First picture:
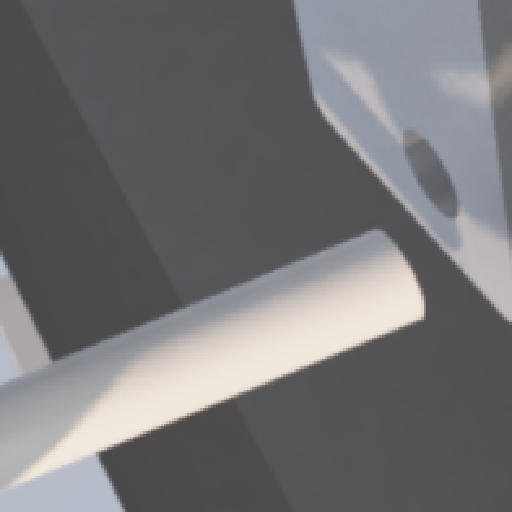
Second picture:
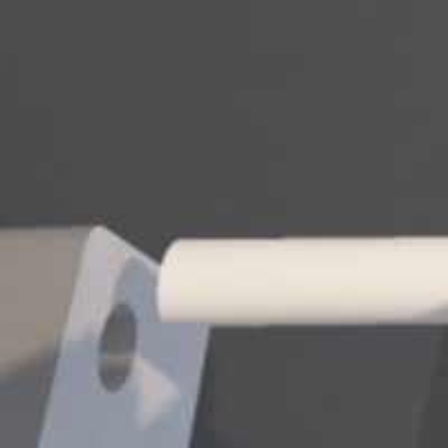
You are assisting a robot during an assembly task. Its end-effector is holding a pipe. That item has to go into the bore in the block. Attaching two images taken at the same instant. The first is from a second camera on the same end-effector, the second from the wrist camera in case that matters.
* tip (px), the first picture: [397, 273]
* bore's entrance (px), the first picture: [430, 173]
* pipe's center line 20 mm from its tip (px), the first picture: [206, 352]
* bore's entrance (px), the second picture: [118, 346]
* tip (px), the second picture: [175, 282]
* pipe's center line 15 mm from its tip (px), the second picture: [309, 281]
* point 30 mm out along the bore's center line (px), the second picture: [384, 338]
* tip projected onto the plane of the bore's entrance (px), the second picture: [112, 284]
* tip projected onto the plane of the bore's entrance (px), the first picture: [465, 244]
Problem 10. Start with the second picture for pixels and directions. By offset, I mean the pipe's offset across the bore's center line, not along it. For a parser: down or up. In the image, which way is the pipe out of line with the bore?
up
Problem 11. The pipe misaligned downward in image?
No
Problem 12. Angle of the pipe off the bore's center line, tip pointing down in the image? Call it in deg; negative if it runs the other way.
-1
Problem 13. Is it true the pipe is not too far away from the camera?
Yes
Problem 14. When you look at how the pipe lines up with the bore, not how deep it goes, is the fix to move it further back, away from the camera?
Yes
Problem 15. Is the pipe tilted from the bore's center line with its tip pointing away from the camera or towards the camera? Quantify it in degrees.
0 deg
